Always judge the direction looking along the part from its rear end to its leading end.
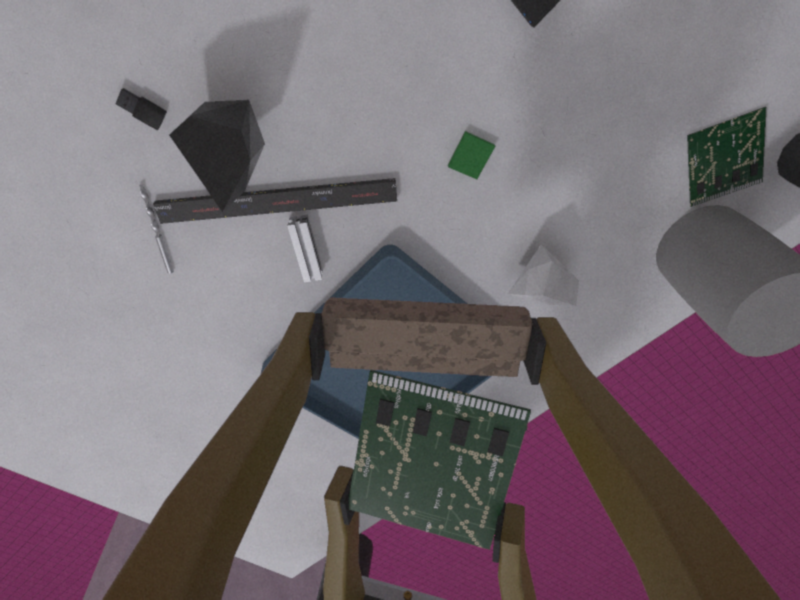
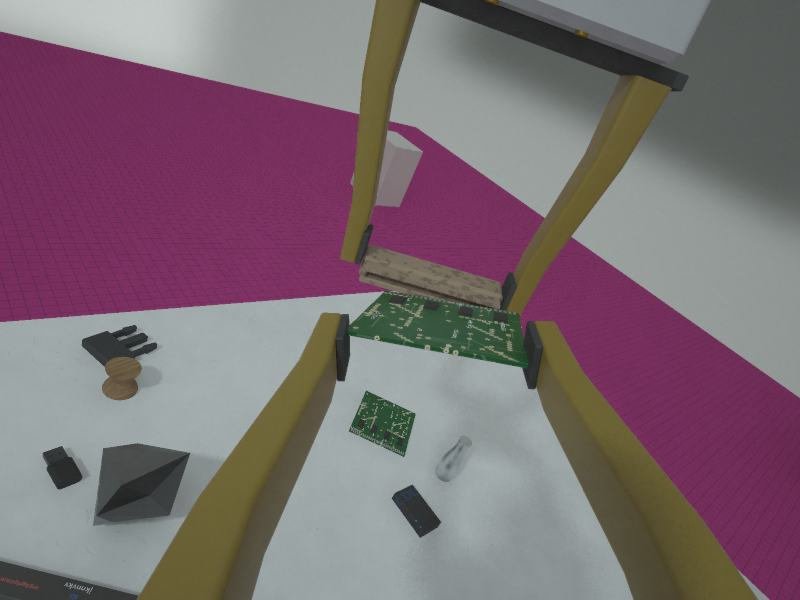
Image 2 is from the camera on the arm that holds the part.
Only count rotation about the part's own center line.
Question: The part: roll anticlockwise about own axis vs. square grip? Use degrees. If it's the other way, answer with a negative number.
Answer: -6
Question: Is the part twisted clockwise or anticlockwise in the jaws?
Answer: clockwise
